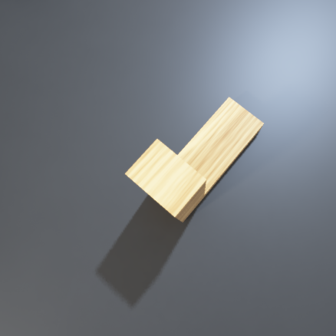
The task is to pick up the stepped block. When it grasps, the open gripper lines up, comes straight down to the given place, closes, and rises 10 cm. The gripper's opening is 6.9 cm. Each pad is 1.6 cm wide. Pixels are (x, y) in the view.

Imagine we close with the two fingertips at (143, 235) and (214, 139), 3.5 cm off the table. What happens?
It's held firmly, and lifts cleanly.
